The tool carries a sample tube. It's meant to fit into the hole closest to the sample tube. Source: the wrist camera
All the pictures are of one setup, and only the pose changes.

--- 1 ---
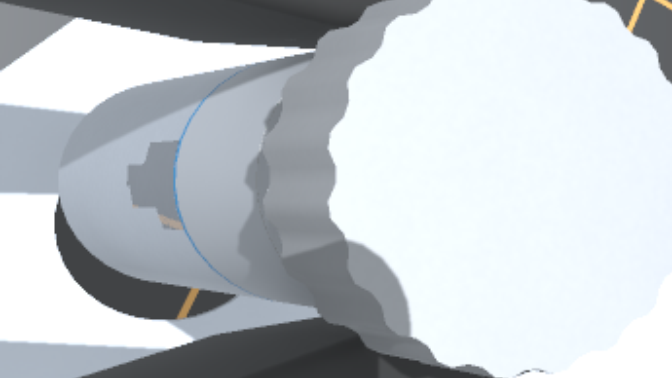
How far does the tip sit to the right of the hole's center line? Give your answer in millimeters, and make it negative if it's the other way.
-2.7
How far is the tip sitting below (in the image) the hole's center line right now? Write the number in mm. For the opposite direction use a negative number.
-5.9
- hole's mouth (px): (171, 222)
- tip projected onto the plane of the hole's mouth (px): (151, 184)

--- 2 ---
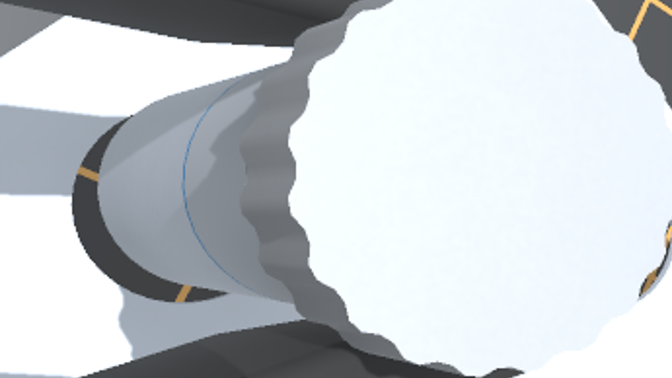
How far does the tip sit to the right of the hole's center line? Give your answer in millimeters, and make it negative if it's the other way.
0.0
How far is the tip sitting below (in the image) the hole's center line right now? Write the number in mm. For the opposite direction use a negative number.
-2.1
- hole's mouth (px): (189, 203)
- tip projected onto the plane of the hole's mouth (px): (189, 189)

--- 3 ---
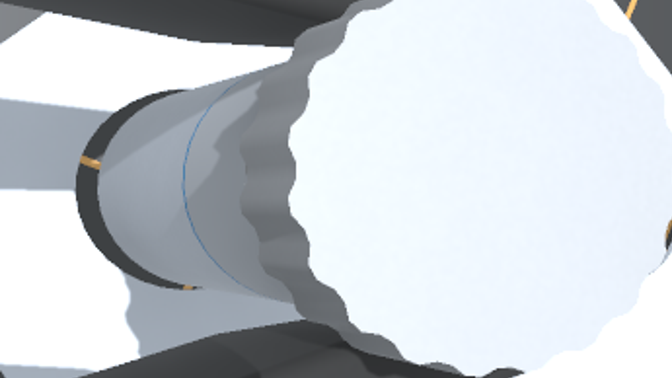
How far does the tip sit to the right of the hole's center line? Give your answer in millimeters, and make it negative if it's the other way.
0.0
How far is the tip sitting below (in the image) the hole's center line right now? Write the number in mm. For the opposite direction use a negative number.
0.0
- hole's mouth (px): (193, 189)
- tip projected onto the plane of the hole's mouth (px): (193, 189)

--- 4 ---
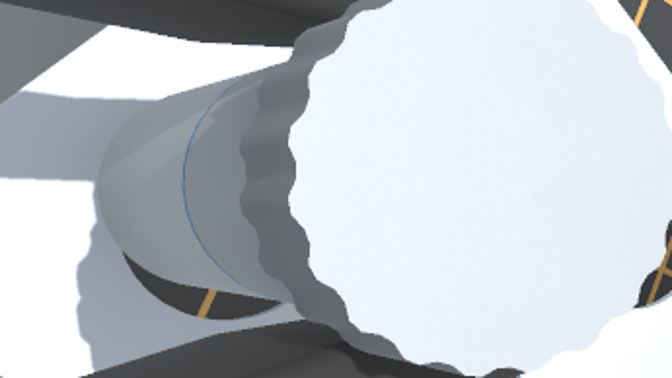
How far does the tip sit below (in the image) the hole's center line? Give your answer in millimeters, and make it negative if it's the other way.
-4.5
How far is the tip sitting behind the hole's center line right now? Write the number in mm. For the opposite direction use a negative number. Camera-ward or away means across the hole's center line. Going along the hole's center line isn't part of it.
-4.0
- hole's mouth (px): (232, 218)
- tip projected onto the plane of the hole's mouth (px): (202, 188)

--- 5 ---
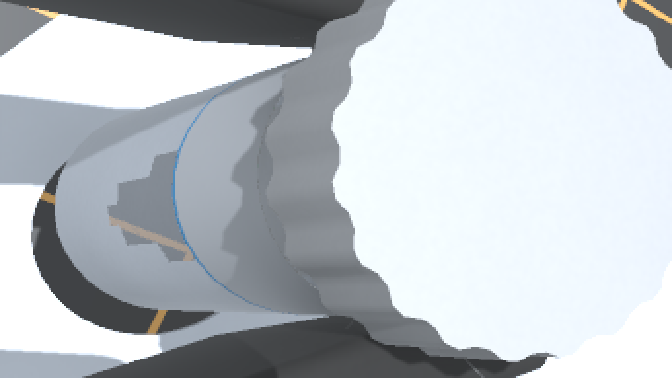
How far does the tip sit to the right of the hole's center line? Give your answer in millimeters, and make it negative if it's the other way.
-0.3
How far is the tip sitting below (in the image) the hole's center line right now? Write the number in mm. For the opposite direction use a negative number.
-3.6
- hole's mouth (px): (154, 232)
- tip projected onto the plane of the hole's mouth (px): (152, 208)

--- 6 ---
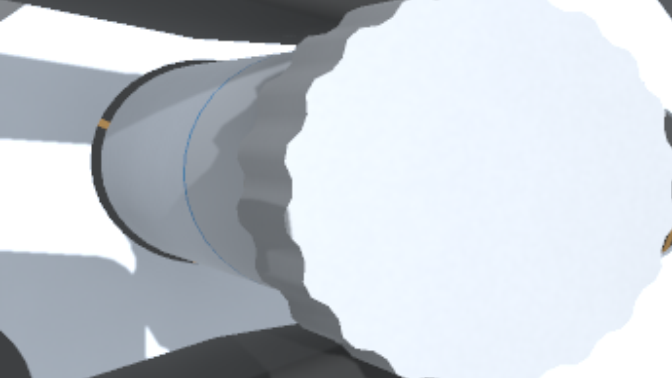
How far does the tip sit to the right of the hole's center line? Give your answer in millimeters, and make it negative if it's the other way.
-0.6
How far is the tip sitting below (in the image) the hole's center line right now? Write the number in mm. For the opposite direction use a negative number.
0.0
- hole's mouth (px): (210, 162)
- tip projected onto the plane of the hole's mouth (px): (206, 161)

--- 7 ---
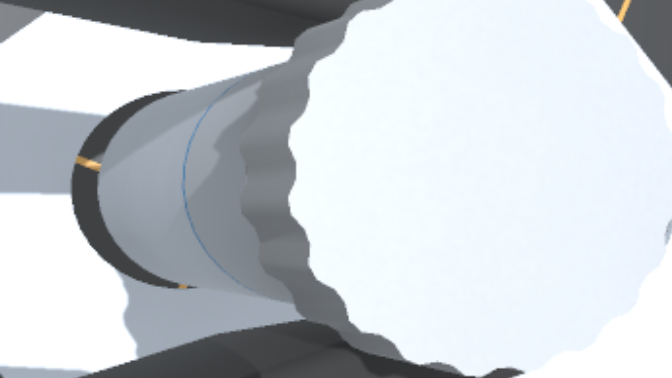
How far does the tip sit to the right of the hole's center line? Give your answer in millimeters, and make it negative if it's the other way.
0.0
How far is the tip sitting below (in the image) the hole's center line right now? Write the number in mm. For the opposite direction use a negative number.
0.0
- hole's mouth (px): (188, 189)
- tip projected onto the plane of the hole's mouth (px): (188, 189)

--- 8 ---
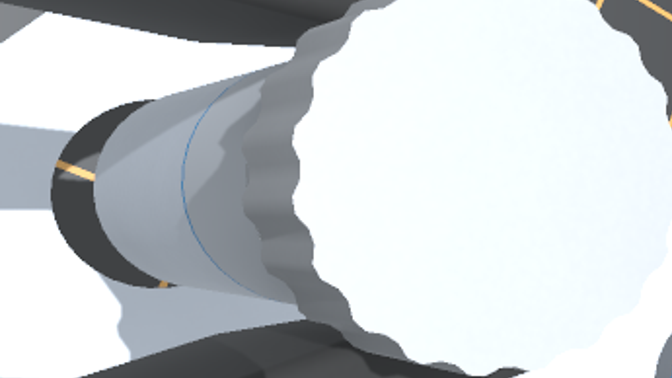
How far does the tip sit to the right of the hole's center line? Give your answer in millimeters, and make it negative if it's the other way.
0.1
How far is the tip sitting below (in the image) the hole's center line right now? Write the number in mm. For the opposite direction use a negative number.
-0.4
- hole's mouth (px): (163, 193)
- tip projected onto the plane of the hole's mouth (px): (164, 191)
